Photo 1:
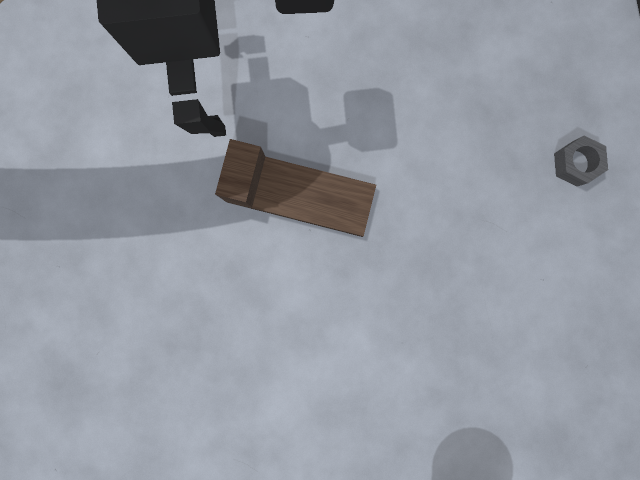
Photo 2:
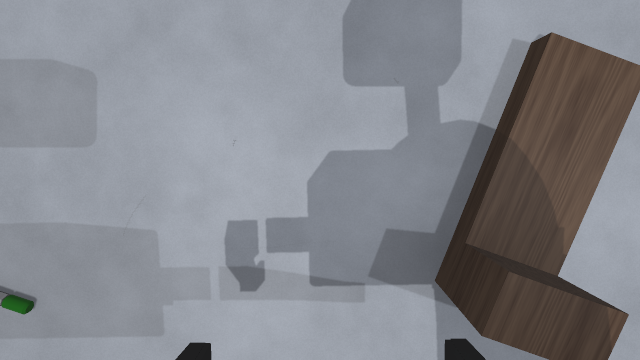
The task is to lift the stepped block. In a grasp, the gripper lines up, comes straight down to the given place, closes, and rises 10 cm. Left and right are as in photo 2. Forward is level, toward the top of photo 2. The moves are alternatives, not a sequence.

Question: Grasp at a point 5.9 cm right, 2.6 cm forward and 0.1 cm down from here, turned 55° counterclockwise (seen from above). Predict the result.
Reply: A finger catches its edge, and pushes it aside.

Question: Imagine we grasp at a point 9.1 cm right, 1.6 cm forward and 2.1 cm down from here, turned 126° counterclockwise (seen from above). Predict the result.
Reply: It's held firmly, and lifts cleanly.

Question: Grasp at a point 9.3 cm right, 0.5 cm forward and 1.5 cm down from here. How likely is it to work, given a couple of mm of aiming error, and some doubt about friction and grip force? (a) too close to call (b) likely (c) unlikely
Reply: a

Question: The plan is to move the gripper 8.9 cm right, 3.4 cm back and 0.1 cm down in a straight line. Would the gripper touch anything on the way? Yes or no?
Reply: No

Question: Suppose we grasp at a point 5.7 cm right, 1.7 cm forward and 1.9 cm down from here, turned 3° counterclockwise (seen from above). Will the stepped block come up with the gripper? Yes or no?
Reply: No

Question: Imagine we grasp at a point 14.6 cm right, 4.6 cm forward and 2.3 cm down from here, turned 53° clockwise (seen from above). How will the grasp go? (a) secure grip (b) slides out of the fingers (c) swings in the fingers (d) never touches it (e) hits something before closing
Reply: d

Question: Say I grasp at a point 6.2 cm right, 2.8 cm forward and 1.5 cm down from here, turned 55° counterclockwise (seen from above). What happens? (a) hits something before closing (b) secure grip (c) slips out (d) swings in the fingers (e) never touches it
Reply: c

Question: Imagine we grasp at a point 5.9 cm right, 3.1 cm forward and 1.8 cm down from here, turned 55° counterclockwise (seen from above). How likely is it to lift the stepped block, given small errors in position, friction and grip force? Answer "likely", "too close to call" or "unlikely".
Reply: unlikely

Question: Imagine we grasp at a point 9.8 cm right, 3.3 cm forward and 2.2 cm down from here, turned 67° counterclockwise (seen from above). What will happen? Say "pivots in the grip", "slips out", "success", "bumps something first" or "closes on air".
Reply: success

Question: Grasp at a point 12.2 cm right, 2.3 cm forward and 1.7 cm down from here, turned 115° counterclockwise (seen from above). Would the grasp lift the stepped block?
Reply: No.
